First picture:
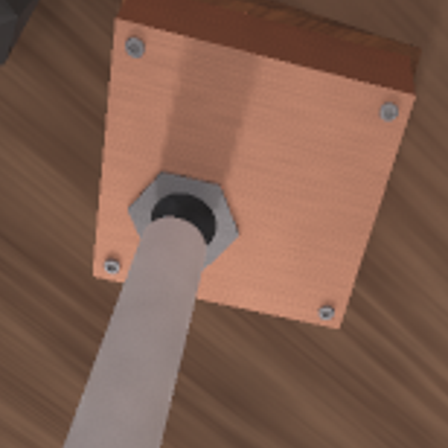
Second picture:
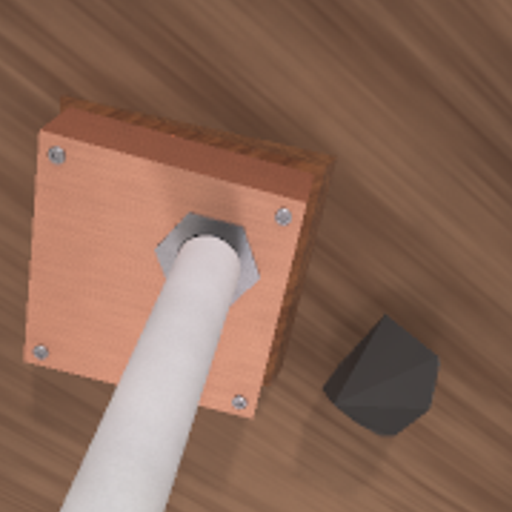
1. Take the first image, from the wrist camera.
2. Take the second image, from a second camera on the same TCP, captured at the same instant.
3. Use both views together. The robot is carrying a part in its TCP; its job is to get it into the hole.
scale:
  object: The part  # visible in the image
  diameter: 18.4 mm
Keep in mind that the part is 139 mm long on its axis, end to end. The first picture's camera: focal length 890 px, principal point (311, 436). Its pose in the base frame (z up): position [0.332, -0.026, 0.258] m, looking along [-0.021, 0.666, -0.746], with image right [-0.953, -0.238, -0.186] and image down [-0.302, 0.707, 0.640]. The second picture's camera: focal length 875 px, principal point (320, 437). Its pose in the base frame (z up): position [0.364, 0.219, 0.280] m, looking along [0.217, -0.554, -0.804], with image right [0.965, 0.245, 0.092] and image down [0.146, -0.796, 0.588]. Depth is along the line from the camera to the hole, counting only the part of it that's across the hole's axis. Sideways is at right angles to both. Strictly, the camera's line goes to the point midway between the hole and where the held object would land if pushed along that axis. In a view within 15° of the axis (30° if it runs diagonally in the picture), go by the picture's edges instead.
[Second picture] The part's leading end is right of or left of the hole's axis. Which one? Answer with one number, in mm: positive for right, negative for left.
0.5

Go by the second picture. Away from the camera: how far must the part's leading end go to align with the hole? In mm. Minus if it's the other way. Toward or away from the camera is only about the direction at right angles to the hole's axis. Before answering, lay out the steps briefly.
The second picture: tip at (208, 265), hole at (207, 264)
The first picture: tip at (173, 247), hole at (183, 223)
Let g be the gap along the axis, d the offset away from the second picture's camera, and s the offset to the right in the second picture
s ≈ 0.5 mm
In the second picture it looks 0.3 mm out along the axis: 0.43 g + 0.9 d = 0.3
In the first picture it looks 7.3 mm out along the axis: 0.51 g - 0.85 d - 0.12 s = 7.3
Solving: g = 8.3 mm, d = -3.7 mm
Final answer: 3.7

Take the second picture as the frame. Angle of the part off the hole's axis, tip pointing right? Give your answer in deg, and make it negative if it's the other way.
-2

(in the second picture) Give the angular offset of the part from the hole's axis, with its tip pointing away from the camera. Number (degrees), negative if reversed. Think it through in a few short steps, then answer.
If it were straight, the part would be seen about 25° from end-on
It's seen about 29° from end-on
Its rear end leans 29 - 25 = 4° away from the camera, so its tip points towards the camera
Final answer: -4

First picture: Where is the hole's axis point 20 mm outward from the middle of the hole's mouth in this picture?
(174, 261)

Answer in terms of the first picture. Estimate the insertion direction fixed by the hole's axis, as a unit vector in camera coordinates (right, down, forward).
[0.02, -0.68, 0.73]

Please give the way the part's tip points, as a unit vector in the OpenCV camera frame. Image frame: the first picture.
[0.02, -0.63, 0.78]

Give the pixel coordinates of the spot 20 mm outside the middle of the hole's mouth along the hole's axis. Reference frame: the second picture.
(194, 292)

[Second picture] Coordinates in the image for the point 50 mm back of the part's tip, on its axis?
(172, 360)

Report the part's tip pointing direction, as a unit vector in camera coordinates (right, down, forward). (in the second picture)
[0.08, -0.61, 0.79]

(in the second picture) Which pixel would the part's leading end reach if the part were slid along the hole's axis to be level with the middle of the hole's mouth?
(213, 254)

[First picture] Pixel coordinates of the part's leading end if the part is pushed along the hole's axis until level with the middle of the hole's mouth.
(177, 232)

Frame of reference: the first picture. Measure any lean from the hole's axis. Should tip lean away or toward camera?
toward
